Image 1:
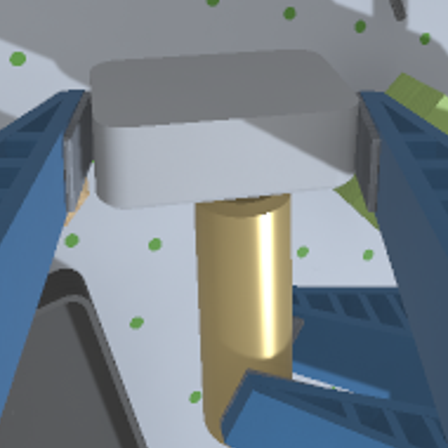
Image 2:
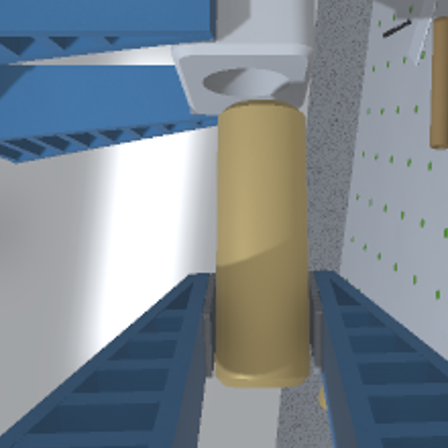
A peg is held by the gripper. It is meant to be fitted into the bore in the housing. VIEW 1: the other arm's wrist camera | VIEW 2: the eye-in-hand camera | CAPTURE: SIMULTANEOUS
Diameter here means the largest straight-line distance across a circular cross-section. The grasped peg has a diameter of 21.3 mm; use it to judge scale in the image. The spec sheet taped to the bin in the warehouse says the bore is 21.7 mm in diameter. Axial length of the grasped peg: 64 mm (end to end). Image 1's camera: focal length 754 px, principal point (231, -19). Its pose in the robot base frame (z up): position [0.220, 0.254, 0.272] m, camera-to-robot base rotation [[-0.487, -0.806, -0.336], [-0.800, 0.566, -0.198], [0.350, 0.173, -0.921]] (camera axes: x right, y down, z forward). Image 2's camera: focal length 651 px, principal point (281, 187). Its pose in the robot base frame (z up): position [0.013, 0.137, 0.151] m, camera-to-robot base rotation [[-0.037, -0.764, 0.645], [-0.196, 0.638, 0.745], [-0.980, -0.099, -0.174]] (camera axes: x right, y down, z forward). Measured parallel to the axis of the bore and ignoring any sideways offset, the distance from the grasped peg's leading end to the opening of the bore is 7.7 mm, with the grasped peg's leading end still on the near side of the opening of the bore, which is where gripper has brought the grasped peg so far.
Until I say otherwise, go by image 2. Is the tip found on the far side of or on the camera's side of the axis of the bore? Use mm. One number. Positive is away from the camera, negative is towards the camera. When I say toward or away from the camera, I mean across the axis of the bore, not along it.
-1.9
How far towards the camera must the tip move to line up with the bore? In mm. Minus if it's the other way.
-1.9
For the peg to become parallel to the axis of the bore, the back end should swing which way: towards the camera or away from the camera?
away
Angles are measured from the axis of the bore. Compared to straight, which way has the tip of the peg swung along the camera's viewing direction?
Away from the camera
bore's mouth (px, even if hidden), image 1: (237, 158)
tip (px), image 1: (242, 181)
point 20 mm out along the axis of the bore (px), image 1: (236, 241)
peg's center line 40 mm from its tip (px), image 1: (246, 335)
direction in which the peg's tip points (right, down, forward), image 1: [-0.03, -0.96, -0.27]
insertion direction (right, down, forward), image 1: [0.01, -0.96, -0.27]
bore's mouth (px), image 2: (246, 83)
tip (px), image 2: (261, 111)
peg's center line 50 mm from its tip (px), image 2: (262, 321)
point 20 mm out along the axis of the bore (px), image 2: (247, 162)
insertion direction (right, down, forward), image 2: [-0.02, -0.99, 0.17]
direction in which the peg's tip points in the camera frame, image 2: [-0.01, -0.98, 0.20]
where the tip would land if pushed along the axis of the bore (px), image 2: (261, 80)
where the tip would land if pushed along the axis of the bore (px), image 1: (242, 149)
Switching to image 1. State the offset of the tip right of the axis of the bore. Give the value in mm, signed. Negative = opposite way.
1.0
